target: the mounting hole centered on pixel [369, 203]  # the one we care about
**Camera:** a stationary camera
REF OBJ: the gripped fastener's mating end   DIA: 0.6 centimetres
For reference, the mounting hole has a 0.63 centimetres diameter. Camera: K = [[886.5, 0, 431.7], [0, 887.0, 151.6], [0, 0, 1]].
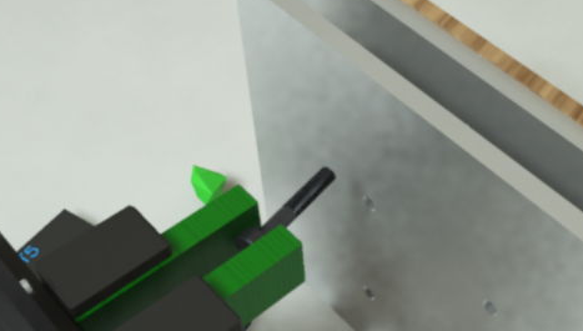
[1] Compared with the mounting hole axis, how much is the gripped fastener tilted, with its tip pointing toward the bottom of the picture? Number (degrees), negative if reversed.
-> -9
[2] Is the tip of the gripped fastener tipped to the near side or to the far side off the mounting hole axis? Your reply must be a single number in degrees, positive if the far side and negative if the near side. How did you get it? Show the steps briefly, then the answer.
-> Tip at (329, 173)
20 mm back along its center line: (290, 211)
If it were straight, that would be at (280, 205)
The difference has a component of 3.3 px to the near side
At about 1.11 px/mm, that's 3.3 / 1.11 = 3.0 mm
Its rear end leans asin(3.0 / 20) = 9° that way, so its tip points to the far side
Final answer: 9
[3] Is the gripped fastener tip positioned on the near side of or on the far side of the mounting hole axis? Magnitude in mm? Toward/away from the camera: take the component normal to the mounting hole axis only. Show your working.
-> Tip at (329, 173), mounting hole at (369, 203)
Gap along the axis ≈ 11.7 mm
Pushed straight in, it lands at (355, 155)
Its miss has a component of 16.9 px to the near side
Scale that way ≈ 1.25 px/mm
Offset = 16.9 / 1.25 = 13.5 mm
Final answer: near side, 13.5 mm
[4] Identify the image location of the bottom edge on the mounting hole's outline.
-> (374, 211)
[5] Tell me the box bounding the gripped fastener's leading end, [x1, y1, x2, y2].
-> [322, 166, 336, 180]
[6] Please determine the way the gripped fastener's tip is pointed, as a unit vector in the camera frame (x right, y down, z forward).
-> [0.54, -0.58, 0.61]
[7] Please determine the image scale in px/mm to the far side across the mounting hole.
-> 1.2
